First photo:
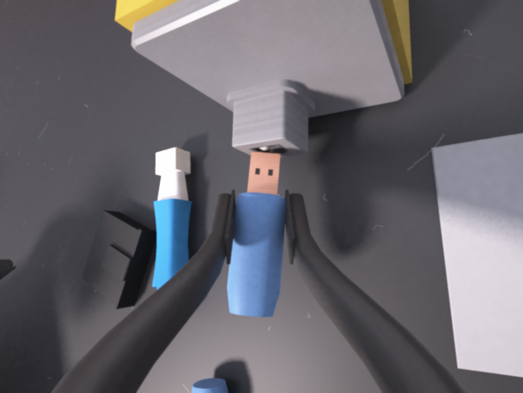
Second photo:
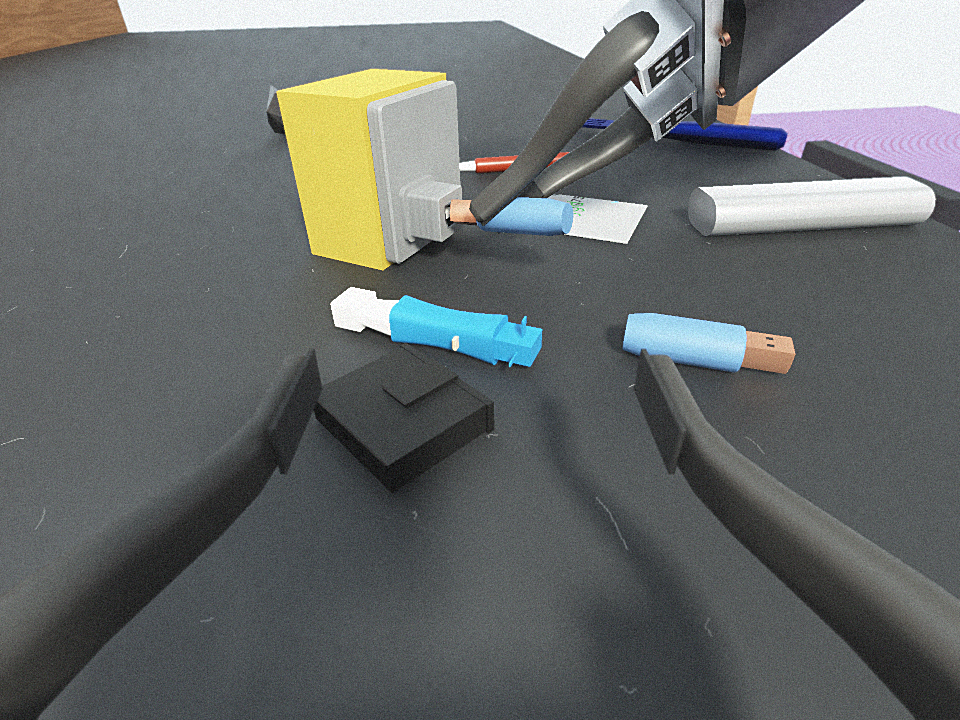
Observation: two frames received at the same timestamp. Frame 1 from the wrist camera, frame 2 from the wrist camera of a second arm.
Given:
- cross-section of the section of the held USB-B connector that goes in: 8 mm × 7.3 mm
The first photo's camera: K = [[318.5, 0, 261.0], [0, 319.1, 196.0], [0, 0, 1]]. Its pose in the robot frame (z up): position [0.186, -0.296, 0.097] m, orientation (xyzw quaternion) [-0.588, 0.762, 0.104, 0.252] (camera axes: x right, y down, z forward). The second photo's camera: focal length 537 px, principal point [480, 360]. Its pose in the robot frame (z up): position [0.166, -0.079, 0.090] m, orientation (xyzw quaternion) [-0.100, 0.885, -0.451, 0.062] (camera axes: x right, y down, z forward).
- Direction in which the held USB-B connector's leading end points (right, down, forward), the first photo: [0.09, -0.97, 0.23]
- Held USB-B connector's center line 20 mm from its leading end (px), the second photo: [505, 215]
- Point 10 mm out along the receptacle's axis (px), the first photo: [270, 184]
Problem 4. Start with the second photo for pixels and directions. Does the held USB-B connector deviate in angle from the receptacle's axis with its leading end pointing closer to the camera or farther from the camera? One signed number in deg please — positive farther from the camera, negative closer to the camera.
3
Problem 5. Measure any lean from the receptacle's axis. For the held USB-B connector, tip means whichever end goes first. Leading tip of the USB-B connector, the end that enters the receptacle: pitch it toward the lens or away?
Toward the lens
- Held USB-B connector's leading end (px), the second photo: [455, 212]
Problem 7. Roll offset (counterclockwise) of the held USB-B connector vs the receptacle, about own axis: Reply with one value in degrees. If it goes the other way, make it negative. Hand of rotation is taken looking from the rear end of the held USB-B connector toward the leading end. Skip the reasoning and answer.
-30
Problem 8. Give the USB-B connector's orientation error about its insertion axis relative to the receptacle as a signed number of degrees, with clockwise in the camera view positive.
30°
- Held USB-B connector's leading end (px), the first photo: [265, 156]
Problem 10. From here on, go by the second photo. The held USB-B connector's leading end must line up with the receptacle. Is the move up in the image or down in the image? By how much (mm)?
0.7 mm down
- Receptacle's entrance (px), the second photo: [451, 213]
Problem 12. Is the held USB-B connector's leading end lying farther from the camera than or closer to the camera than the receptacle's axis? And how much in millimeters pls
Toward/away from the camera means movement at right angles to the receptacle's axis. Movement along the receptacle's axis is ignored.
1.4 mm closer
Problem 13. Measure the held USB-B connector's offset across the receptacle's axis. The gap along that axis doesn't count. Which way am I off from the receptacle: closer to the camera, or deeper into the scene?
Closer to the camera.
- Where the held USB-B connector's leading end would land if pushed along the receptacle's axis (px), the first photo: [265, 149]
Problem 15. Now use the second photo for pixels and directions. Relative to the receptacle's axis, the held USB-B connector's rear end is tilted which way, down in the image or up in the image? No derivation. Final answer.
Up
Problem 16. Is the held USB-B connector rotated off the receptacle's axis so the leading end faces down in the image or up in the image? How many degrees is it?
5° down
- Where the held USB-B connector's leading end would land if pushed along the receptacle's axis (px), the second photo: [450, 211]
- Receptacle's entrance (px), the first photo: [271, 150]
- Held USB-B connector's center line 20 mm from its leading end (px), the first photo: [259, 226]
